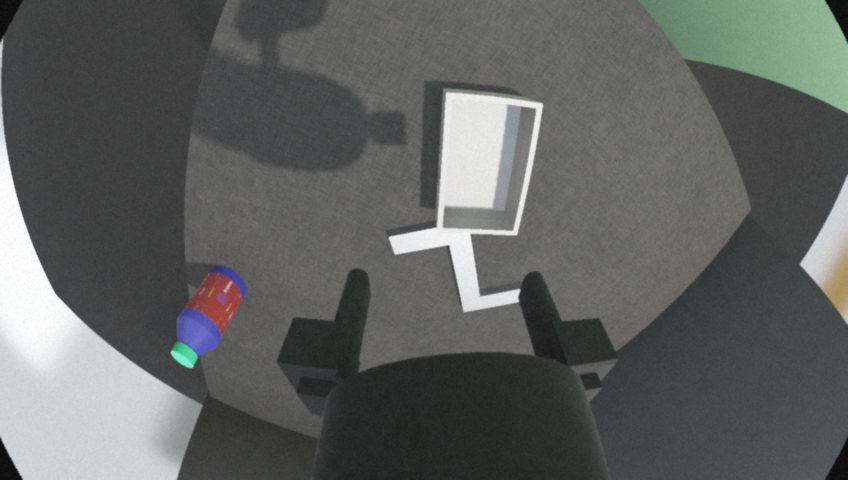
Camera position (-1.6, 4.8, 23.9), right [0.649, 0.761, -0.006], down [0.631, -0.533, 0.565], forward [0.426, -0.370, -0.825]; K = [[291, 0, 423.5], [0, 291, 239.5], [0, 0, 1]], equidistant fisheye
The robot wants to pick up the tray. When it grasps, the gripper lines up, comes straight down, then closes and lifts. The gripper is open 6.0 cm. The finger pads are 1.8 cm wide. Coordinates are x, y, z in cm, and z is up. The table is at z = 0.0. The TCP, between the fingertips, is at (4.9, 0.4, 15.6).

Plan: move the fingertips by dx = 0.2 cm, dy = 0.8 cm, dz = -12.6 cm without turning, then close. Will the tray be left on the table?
No.

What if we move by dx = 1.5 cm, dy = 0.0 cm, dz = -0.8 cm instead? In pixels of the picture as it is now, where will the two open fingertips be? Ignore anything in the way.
(398, 292) and (531, 292)

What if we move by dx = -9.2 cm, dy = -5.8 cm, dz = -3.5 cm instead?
(195, 186) and (285, 179)

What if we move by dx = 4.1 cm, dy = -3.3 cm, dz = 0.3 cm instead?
(386, 362) and (501, 361)

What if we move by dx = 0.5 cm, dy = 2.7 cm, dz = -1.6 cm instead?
(430, 232) and (566, 236)

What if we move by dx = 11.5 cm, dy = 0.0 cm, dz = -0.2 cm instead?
(509, 381) and (589, 371)

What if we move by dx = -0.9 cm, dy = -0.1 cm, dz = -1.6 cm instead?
(358, 246) and (499, 249)

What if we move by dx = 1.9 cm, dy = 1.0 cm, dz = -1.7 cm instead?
(421, 271) and (546, 272)

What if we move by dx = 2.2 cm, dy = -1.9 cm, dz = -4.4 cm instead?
(387, 269) and (491, 271)
